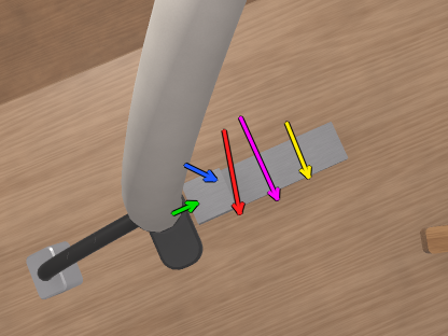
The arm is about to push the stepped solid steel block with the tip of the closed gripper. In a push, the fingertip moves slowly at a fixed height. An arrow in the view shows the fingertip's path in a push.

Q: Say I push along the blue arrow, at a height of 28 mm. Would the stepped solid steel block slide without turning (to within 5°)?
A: No.
